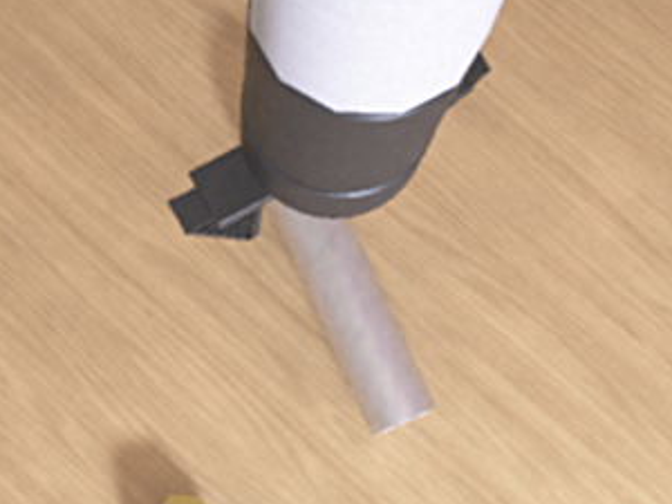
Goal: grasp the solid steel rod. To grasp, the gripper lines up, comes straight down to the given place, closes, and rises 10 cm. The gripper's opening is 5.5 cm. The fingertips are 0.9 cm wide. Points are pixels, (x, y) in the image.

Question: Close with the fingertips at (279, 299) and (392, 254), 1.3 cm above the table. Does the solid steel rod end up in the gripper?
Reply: Yes
